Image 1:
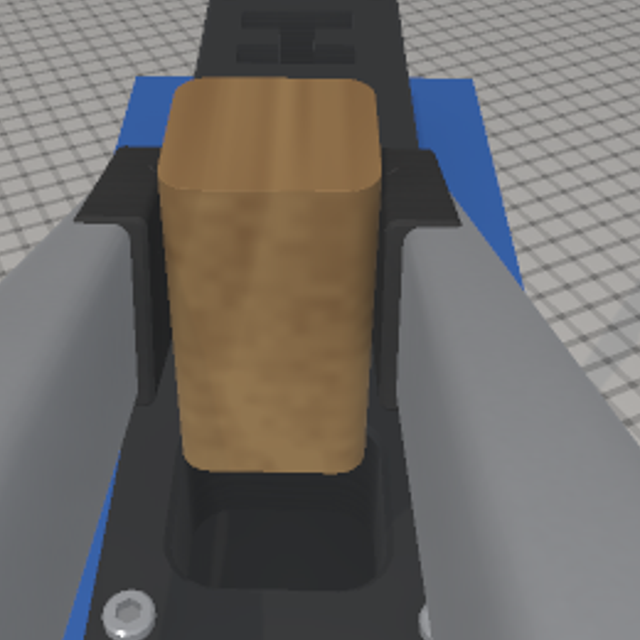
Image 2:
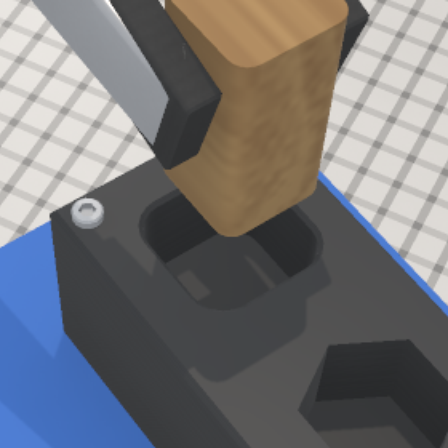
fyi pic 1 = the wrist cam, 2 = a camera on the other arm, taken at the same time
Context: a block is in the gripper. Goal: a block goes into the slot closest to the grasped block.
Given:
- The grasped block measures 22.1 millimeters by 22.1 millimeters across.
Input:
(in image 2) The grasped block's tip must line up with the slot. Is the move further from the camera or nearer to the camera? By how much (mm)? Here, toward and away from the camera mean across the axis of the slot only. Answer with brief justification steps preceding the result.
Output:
Image 2: tip at (239, 175), slot at (230, 234)
Image 1: tip at (275, 403), slot at (280, 494)
Let g be the gap along the axis, d the offset away from image 2's camera, and s the offset to the right in image 2
s ≈ 0.6 mm
In image 2 it looks 10.7 mm out along the axis: 0.61 g + 0.8 d = 10.7
In image 1 it looks 11.2 mm out along the axis: 0.63 g - 0.57 d + 0.53 s = 11.2
Solving: g = 17.4 mm, d = 0.1 mm
Final answer: nearer, 0.1 mm

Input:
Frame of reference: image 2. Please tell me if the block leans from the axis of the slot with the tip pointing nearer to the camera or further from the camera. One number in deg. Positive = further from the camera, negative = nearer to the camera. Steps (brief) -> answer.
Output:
Tip at (239, 175)
30 mm back along its center line: (251, 51)
If it were straight, that would be at (251, 52)
The difference has a component of 0.0 px further from the camera
At about 4.65 px/mm, that's 0.0 / 4.65 = 0.0 mm
Its top leans asin(0.0 / 30) = 0° that way
Final answer: 0
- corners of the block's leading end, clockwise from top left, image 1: (196, 342), (359, 345), (365, 474), (179, 470)
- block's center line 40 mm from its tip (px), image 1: (272, 136)
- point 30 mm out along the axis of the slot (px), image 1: (278, 333)
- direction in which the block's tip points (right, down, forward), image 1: [0.01, 0.80, 0.60]
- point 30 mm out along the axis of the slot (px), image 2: (240, 128)
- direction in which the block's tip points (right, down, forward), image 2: [-0.03, 0.43, 0.90]
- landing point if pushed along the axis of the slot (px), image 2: (233, 234)
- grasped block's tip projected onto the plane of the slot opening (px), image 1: (276, 493)
